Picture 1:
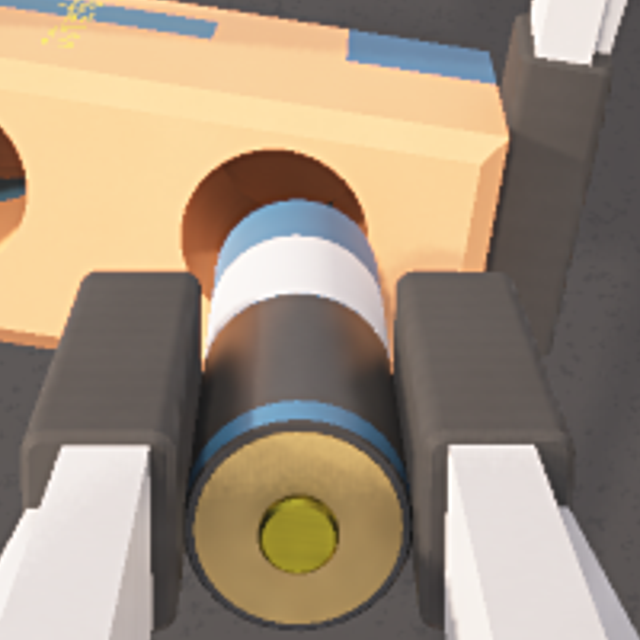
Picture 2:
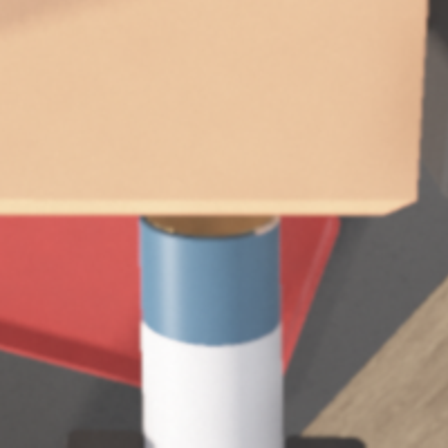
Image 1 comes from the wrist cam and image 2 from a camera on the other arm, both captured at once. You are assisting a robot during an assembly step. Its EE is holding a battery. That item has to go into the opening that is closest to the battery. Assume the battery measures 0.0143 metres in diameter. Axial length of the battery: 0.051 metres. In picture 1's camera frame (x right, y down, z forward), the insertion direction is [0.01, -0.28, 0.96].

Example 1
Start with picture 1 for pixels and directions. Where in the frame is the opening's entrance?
(274, 239)
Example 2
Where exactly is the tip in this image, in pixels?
(297, 276)
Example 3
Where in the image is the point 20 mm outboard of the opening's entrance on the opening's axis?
(259, 320)
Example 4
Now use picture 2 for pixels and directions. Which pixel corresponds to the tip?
(208, 211)
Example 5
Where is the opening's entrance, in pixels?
(187, 176)
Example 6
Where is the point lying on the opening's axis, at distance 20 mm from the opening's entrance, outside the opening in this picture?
(181, 363)
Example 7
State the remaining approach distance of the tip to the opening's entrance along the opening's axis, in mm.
4.4 mm
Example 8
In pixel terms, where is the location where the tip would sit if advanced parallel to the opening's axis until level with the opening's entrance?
(210, 170)
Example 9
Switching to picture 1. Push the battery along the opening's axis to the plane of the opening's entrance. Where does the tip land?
(299, 260)
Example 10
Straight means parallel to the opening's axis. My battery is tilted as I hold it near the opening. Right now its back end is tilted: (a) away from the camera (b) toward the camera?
b
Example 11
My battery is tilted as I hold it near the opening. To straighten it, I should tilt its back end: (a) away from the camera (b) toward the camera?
a
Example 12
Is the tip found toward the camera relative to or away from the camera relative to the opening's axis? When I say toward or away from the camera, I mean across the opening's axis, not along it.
Away
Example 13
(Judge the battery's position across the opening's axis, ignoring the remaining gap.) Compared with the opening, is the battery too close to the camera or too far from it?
Too far
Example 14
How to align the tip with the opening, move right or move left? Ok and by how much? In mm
Left, 2.5 mm
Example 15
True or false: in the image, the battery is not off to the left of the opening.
True
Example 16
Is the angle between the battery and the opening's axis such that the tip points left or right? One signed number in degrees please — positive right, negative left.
-2
